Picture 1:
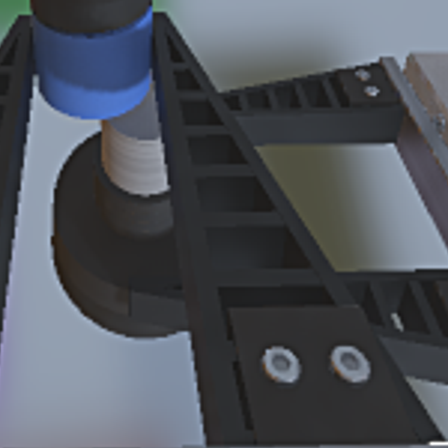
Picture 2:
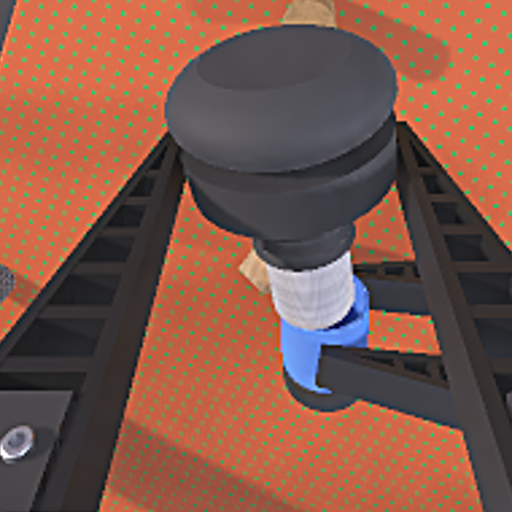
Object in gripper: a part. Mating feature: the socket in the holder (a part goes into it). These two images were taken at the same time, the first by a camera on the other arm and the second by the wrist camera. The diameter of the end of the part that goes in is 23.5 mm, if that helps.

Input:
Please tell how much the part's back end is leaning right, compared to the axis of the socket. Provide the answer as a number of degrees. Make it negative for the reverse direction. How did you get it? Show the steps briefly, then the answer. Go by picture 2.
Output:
Tip at (314, 297)
50 mm back along its center line: (289, 150)
If it were straight, that would be at (313, 148)
The difference has a component of 23.4 px left
At about 3.86 px/mm, that's 23.4 / 3.86 = 6.1 mm
Its back end leans asin(6.1 / 50) = 7° that way, so its tip points right
=> -7
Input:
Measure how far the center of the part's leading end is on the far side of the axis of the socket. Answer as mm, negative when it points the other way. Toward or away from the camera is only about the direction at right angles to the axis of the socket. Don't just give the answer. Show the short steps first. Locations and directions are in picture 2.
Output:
Picture 2: tip at (314, 297), socket at (324, 296)
Picture 1: tip at (144, 103), socket at (93, 77)
Let g be the gap along the axis, d the offset away from picture 2's camera, and s the offset to the right in picture 2
s ≈ -3.1 mm
In picture 2 it looks -0.4 mm out along the axis: 0.71 g + 0.71 d + 0.01 s = -0.4
In picture 1 it looks 13.1 mm across the axis (right is positive): -1.0 d + 0.03 s = 13.1
Solving: g = 12.7 mm, d = -13.2 mm
=> -13.2
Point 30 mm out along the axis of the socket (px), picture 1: (96, 161)
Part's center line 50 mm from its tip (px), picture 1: (142, 208)
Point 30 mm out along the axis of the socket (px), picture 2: (324, 218)
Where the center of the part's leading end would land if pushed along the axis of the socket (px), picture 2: (314, 330)
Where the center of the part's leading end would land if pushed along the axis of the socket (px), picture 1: (145, 66)
